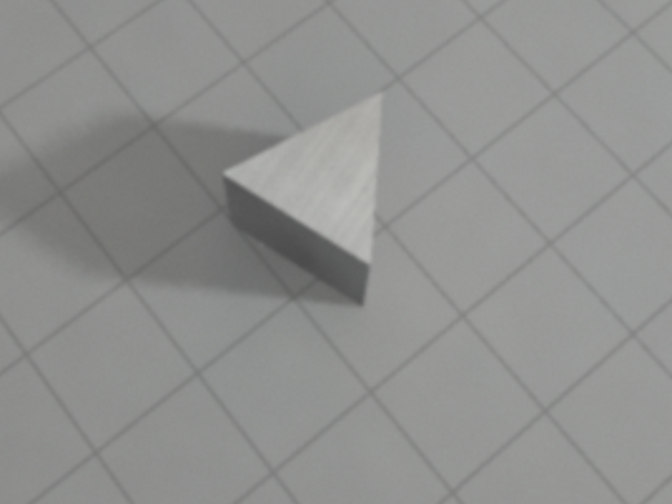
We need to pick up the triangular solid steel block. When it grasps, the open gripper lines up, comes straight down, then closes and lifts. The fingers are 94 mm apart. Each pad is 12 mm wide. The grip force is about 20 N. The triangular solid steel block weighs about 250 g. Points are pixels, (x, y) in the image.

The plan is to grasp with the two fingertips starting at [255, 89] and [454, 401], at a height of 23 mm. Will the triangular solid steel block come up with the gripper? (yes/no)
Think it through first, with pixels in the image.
Way in: clear.
The fingers overlap it by 15 mm from their tips.
Width at the pads: 36 mm
Once gripped, the pads press on it head-on.
Weight: about 250 g
Center of mass: [324, 201], 6 mm horizontally from the middle of where it's gripped
The pads can hold that.
Answer: yes
